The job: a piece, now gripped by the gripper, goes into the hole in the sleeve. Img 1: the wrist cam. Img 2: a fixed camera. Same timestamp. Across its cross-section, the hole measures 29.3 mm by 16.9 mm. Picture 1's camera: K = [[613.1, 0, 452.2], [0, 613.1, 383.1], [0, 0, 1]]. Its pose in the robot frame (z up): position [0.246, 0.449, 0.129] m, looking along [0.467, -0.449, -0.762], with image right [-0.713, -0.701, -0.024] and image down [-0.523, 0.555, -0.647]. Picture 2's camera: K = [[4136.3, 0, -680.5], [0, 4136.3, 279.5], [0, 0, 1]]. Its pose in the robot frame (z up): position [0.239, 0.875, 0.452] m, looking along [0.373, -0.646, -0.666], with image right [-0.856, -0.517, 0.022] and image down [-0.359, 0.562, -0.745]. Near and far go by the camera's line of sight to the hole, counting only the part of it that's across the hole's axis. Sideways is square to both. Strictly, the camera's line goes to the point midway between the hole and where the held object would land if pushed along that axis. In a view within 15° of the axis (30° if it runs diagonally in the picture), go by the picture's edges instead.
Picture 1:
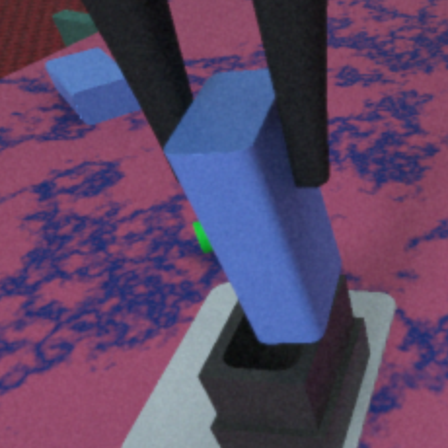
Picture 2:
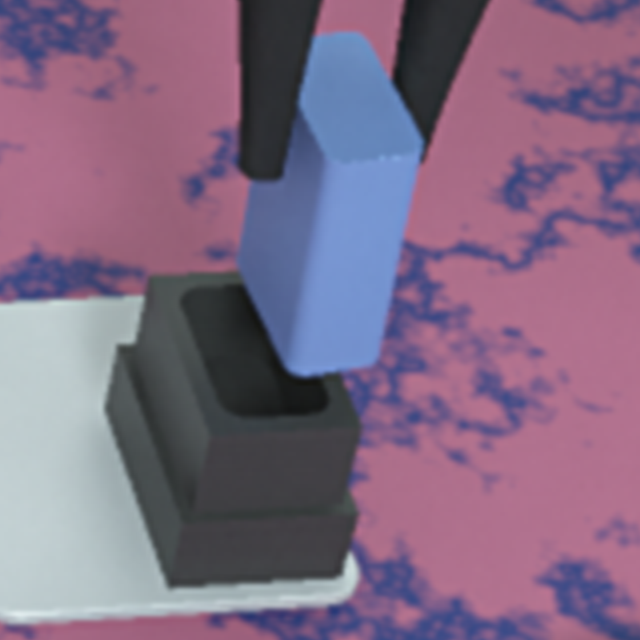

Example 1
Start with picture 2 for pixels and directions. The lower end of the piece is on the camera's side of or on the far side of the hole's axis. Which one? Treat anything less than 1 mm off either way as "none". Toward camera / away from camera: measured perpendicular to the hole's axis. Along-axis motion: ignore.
far side

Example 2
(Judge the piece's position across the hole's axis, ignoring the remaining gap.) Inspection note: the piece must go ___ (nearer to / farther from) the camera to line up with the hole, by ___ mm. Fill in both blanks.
Nearer to, 3.9 mm

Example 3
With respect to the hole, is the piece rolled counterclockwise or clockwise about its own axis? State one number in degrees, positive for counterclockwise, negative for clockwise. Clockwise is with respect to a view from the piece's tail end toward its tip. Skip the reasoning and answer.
4

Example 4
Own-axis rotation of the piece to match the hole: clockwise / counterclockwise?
clockwise

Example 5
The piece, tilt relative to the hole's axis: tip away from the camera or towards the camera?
away
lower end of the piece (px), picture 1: (301, 297)
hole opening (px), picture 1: (276, 321)
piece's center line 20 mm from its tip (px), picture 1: (272, 222)
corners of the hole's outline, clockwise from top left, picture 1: (262, 277), (329, 282), (293, 372), (217, 366)
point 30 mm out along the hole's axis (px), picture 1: (238, 207)
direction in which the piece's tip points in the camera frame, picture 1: [0.09, 0.62, 0.78]
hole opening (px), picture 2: (253, 349)
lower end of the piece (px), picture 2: (306, 308)
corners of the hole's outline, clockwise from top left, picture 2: (173, 287), (281, 281), (336, 413), (225, 420)
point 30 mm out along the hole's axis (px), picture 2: (289, 198)
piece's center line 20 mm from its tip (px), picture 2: (324, 211)
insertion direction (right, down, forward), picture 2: [-0.02, 0.75, 0.67]
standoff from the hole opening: 7.0 mm
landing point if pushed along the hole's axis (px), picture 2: (298, 342)
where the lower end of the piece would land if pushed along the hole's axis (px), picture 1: (308, 320)
